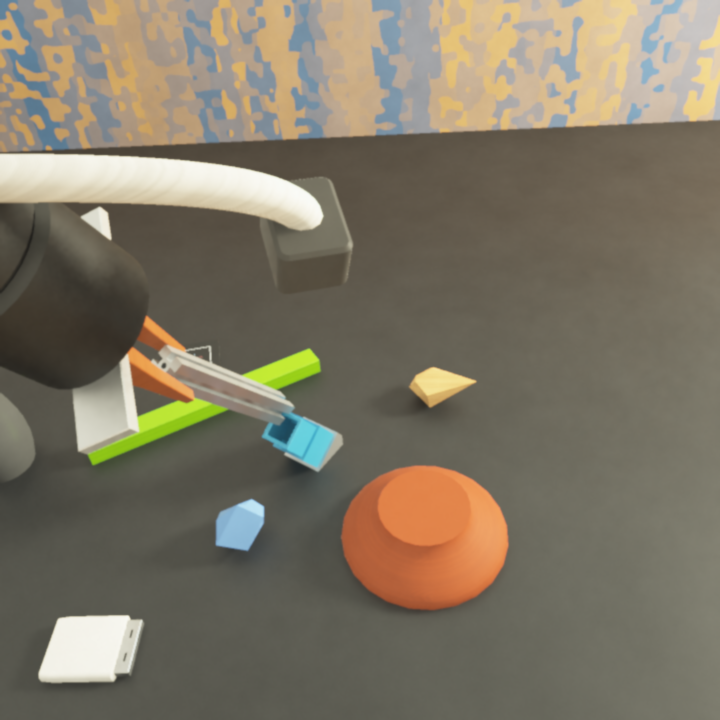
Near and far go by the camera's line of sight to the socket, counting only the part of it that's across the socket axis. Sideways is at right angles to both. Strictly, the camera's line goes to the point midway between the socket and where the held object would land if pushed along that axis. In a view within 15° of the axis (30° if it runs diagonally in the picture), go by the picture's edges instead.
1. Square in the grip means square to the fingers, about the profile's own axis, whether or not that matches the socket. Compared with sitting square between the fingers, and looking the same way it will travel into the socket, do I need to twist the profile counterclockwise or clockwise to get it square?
clockwise
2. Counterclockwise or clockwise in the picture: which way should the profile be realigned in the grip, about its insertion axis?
clockwise
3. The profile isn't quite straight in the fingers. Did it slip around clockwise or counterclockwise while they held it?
It slipped around counterclockwise, 25 degrees.
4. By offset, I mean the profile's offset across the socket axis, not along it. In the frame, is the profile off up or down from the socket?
up
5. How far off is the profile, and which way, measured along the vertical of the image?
10 mm toward the top
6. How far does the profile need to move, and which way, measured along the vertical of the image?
10 mm toward the bottom
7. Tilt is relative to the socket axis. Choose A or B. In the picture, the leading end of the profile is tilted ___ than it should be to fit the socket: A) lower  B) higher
B
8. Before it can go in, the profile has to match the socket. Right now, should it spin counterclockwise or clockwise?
counterclockwise
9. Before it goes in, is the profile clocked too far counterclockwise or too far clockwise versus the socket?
clockwise
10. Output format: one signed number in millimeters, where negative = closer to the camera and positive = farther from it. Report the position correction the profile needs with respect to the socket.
-7
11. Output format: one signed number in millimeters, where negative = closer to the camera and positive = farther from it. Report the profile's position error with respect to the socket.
7
